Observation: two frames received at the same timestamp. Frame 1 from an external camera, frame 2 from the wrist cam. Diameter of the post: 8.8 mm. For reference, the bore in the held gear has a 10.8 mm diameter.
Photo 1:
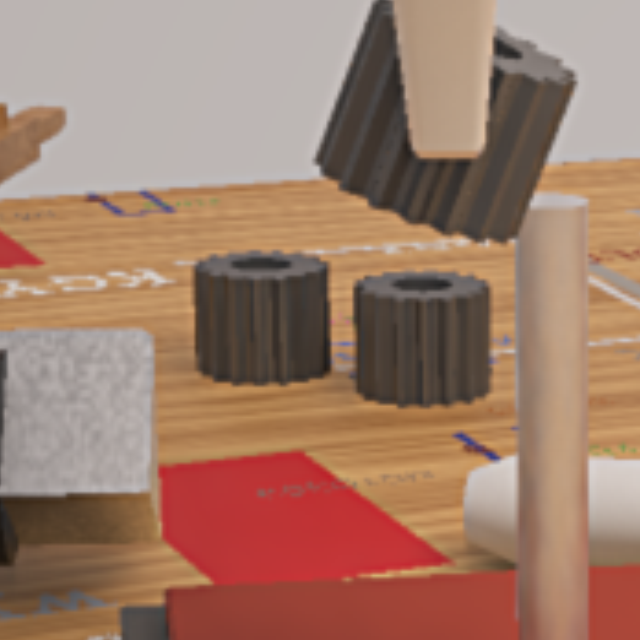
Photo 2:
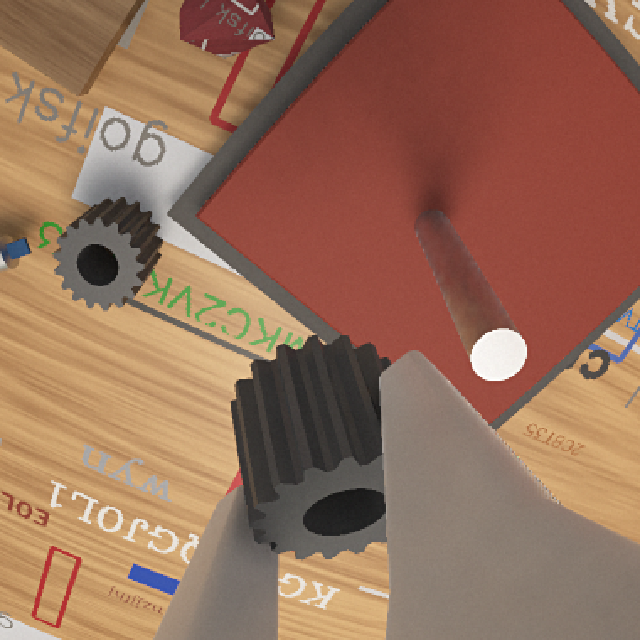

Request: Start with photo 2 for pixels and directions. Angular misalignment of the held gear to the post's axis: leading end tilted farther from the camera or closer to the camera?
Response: Closer
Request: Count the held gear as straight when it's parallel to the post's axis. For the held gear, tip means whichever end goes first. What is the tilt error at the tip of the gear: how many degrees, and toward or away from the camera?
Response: 20° toward the camera
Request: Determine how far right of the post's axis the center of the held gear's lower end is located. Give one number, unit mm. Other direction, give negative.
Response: -28
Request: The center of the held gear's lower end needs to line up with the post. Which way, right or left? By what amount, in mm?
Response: 28 mm right
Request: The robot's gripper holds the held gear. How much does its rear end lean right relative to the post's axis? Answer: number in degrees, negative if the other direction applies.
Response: +7
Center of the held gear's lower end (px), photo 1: (416, 198)
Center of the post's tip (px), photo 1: (551, 200)
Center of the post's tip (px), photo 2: (499, 355)
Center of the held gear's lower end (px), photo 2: (314, 396)
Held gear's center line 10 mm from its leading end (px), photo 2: (329, 452)
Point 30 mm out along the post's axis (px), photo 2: (560, 480)
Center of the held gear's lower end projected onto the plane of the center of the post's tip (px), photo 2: (314, 378)
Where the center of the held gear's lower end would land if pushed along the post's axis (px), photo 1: (417, 241)
